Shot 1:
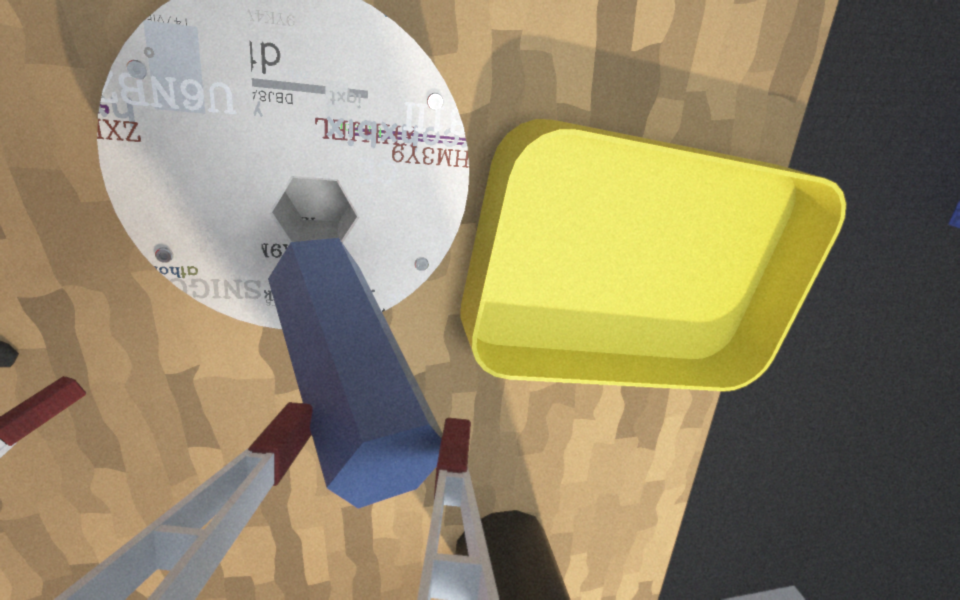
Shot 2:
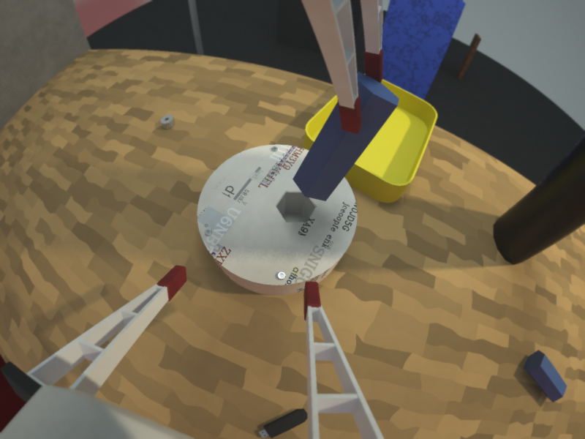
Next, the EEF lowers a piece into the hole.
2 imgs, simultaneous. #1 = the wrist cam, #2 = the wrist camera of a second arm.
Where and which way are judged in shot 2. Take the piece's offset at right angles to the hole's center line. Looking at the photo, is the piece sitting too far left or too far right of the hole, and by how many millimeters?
Too far right, 11 mm
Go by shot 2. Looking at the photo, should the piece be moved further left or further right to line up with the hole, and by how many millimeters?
Further left, 11 mm
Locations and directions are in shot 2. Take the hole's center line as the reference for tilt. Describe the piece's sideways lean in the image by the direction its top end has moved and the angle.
Right, 17°
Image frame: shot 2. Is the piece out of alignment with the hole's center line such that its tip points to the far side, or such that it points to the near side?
near side
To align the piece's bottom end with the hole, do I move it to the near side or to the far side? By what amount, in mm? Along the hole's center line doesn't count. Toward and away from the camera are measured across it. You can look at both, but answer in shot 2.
far side, 1 mm
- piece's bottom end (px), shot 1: x=315, y=272
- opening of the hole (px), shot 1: x=315, y=215
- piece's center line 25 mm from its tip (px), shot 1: x=331, y=313
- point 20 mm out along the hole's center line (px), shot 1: x=311, y=229
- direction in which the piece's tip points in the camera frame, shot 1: [-0.43, -0.60, 0.67]
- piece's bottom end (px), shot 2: x=313, y=184
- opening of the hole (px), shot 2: x=296, y=206
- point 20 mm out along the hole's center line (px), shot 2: x=297, y=194
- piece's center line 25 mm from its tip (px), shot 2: x=327, y=162
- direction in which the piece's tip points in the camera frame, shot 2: [-0.36, 0.56, 0.75]
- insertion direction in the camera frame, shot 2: [-0.04, 0.47, 0.88]
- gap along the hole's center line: 40 mm
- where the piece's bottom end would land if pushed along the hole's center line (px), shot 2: x=307, y=209
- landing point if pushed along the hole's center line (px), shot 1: x=321, y=238
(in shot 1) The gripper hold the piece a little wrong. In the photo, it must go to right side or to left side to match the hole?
Left side
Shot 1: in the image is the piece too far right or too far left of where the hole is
too far right
